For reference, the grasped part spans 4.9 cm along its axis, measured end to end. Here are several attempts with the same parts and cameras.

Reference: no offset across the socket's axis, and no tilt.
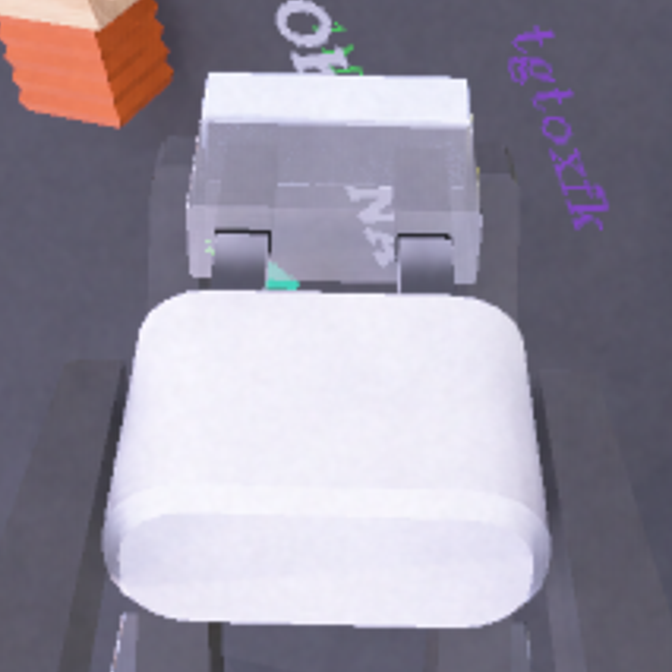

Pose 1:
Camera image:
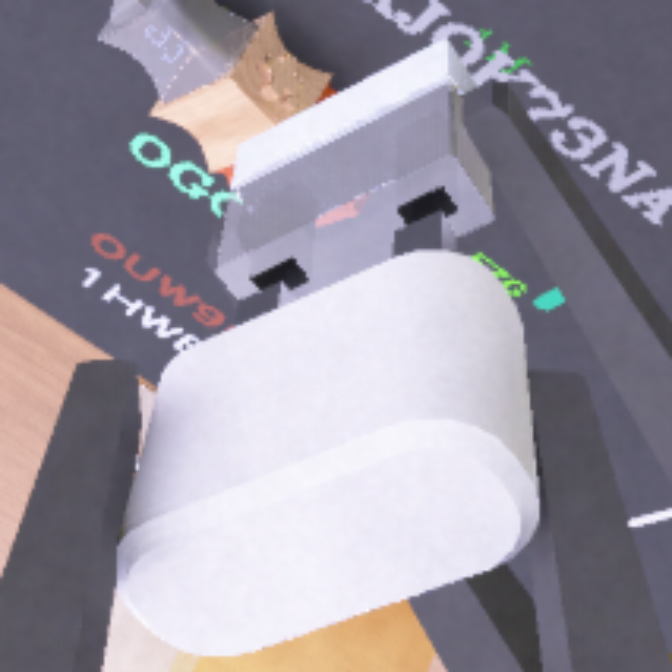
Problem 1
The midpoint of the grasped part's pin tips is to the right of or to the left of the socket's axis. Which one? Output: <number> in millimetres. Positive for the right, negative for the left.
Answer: -0.7
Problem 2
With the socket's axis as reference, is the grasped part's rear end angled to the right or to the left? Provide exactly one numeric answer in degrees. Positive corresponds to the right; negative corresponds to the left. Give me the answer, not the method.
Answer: -1.2
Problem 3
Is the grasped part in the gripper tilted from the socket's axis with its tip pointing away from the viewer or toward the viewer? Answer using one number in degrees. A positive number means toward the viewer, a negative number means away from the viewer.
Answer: -3.2
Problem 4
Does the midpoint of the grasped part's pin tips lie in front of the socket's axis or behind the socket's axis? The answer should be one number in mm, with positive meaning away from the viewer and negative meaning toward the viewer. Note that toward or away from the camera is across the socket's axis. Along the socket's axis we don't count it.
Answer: -2.1
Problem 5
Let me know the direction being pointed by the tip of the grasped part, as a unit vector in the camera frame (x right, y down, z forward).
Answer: [0.06, -0.54, 0.84]

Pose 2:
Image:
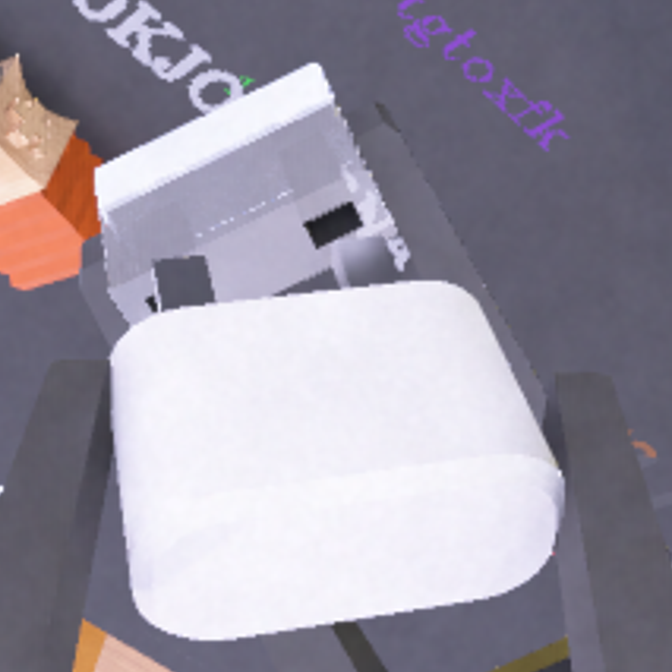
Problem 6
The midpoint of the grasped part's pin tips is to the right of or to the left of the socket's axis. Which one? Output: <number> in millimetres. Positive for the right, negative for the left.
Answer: 1.8
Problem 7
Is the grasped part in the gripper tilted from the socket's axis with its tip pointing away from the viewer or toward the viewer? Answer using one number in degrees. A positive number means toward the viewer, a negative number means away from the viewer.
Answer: 2.3
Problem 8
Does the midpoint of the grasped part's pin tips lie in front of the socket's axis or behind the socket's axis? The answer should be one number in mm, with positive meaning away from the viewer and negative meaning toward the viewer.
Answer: -2.7
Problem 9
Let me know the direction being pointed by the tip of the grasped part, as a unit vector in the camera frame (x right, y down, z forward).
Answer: [-0.21, -0.57, 0.79]

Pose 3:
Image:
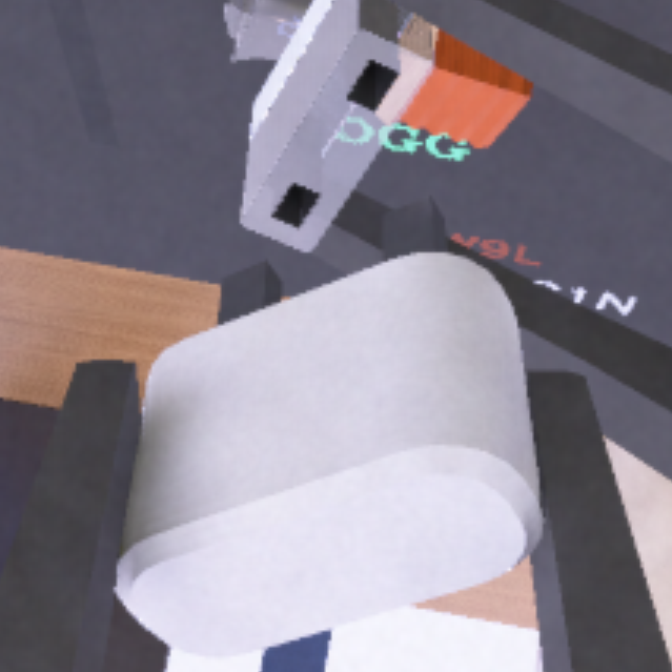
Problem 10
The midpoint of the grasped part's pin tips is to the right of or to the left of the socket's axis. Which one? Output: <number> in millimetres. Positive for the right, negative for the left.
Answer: 0.2
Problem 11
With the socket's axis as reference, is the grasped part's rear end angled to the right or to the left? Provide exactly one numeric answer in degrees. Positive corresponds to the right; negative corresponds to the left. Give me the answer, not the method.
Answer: 0.0
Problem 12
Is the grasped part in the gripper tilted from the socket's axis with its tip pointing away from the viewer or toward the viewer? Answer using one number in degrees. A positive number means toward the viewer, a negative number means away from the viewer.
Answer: 0.0
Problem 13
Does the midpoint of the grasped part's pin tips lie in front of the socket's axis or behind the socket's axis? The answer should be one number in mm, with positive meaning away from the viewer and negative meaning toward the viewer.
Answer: -0.1
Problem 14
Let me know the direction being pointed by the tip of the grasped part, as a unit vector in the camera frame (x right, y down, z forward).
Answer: [0.02, -0.62, 0.78]

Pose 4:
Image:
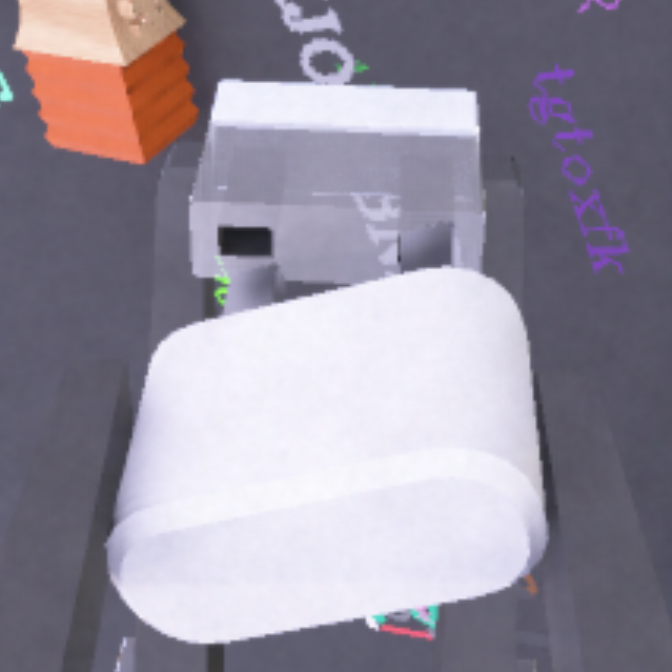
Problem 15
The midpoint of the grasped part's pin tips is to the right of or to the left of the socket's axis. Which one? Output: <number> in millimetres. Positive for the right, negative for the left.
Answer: 1.1
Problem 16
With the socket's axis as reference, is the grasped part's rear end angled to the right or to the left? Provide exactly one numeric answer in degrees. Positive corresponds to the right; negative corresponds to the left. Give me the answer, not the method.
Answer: 0.0
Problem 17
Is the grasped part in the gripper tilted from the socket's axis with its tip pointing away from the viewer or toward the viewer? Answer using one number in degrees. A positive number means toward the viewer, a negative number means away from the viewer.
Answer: 0.0
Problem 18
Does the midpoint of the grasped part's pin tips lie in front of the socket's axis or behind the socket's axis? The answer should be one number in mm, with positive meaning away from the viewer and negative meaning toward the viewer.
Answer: 1.6
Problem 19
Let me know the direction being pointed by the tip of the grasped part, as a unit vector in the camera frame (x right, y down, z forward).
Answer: [0.05, -0.57, 0.82]

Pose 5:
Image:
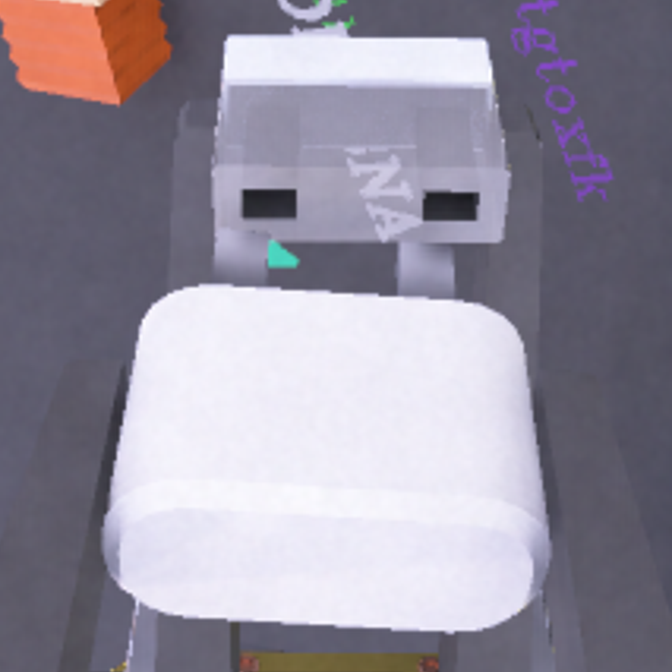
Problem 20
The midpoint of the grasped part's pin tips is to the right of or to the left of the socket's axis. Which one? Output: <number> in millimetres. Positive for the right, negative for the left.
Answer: -3.3
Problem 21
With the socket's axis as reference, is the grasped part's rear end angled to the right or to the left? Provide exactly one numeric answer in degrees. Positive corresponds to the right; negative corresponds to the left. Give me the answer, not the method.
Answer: -1.2
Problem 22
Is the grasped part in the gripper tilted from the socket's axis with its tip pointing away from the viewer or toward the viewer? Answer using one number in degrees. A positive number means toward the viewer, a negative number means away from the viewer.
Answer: -0.4
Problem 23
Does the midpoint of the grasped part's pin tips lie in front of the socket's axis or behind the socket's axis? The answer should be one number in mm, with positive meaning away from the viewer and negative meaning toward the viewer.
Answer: 4.2
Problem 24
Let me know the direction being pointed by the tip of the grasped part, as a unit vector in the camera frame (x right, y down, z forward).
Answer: [0.02, -0.62, 0.78]

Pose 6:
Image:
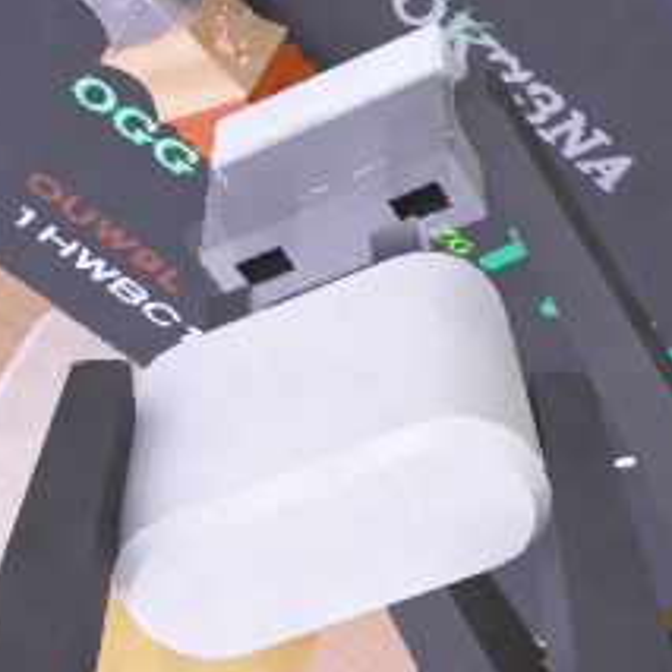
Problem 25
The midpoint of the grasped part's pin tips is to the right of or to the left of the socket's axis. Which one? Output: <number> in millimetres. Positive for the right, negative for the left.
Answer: -3.0
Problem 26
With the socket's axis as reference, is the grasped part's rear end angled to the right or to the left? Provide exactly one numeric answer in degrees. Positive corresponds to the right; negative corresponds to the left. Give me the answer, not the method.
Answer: 2.6
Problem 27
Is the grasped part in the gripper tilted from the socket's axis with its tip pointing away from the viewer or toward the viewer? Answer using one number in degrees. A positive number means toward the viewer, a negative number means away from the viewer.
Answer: -7.0
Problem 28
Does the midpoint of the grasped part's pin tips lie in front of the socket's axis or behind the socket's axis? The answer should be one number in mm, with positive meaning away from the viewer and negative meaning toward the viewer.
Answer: 0.6
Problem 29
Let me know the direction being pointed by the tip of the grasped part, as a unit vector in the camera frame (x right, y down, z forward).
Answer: [-0.04, -0.53, 0.85]

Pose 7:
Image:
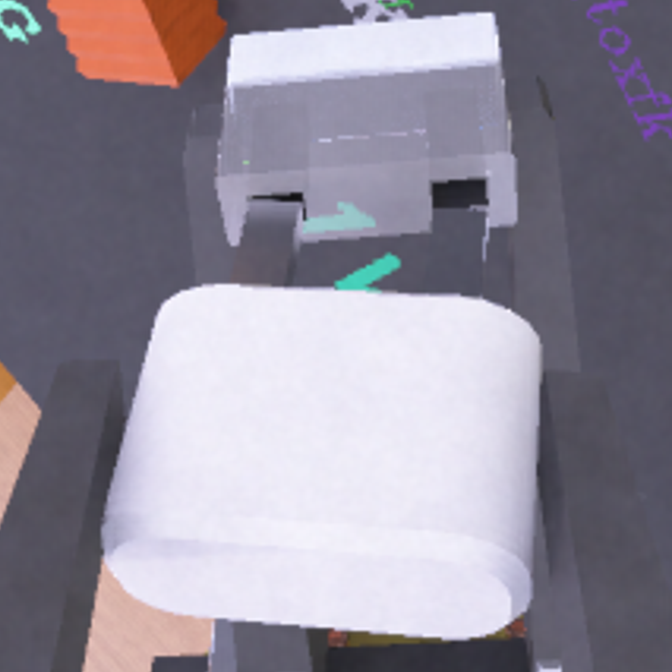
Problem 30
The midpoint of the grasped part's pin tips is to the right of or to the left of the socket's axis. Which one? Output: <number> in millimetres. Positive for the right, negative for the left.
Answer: 0.0
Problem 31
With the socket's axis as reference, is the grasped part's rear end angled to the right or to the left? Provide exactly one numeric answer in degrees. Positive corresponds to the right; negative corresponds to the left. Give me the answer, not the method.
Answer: -7.3
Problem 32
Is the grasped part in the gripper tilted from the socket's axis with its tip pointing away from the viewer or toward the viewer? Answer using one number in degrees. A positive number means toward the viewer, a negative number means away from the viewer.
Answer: 7.3
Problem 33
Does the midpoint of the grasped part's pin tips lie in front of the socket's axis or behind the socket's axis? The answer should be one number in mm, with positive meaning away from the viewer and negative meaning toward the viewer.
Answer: 0.0
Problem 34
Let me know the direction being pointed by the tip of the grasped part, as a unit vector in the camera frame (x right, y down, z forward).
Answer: [0.14, -0.75, 0.65]
